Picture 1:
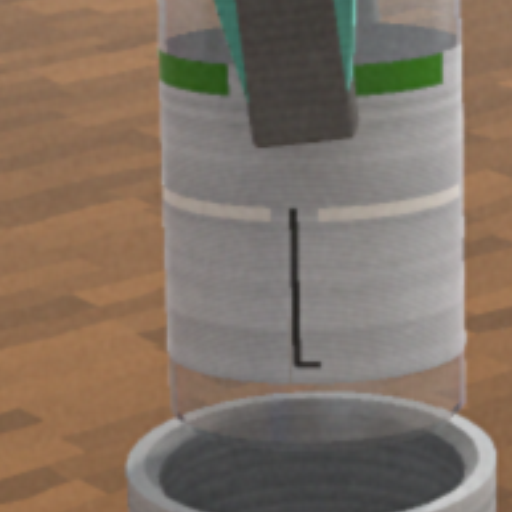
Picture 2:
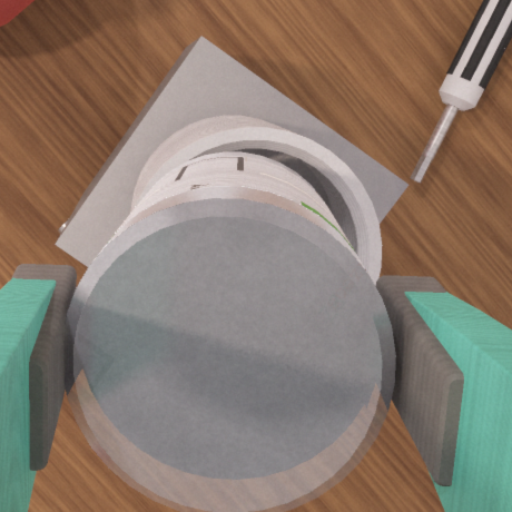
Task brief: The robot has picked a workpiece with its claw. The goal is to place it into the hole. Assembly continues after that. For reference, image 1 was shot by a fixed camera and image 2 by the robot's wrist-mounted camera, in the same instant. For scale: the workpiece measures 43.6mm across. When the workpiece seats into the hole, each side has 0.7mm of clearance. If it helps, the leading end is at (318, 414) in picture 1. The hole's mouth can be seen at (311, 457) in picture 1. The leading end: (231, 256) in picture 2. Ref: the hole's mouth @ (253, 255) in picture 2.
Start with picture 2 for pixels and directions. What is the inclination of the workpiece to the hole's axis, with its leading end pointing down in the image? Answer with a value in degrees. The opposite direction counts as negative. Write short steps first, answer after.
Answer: Leading end at (231, 256)
50 mm back along its center line: (227, 324)
If it were straight, that would be at (262, 324)
The difference has a component of 0.8 px down in the image
At about 6.48 px/mm, that's 0.8 / 6.48 = 0.1 mm
Its tail end leans asin(0.1 / 50) = 0° that way
Answer: 0

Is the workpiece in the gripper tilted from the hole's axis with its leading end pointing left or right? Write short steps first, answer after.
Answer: Leading end at (231, 256)
50 mm back along its center line: (227, 324)
If it were straight, that would be at (262, 324)
The difference has a component of 34.7 px left
At about 6.68 px/mm, that's 34.7 / 6.68 = 5.2 mm
Its tail end leans asin(5.2 / 50) = 6° that way, so its leading end points right
Answer: right

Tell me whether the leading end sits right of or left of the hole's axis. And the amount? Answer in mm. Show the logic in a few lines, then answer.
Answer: Leading end at (231, 256), hole at (253, 255)
Gap along the axis ≈ 4.9 mm
Pushed straight in, it lands at (229, 251)
Its miss has a component of 23.9 px left
Scale that way ≈ 4.74 px/mm
Offset = 23.9 / 4.74 = 5.0 mm
Answer: 5.0 mm left
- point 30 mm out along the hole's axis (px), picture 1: (306, 264)
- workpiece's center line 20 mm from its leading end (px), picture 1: (315, 282)
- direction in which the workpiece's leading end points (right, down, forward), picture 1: [0.01, 0.98, 0.19]
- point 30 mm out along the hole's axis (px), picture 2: (272, 289)
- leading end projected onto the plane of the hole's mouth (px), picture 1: (319, 444)

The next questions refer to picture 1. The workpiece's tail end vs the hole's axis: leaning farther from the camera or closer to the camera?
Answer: farther

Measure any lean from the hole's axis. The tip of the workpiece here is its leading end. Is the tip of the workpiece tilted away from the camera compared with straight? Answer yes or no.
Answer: no
